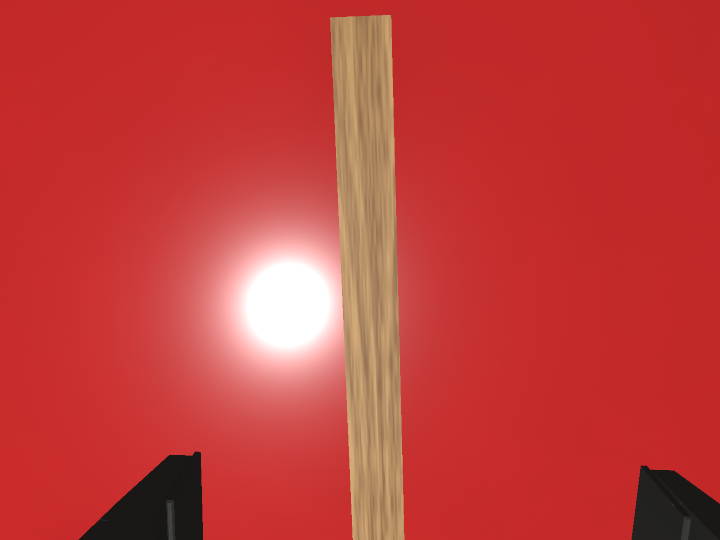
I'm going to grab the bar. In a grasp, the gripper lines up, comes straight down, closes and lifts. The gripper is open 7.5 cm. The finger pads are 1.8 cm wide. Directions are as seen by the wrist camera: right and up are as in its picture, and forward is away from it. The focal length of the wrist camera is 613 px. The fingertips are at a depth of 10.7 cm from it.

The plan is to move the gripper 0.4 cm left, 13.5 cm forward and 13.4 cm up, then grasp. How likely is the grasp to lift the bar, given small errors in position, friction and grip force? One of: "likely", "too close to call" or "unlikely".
likely

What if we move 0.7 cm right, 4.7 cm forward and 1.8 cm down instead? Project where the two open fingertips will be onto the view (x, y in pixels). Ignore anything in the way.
(279, 498) and (578, 508)
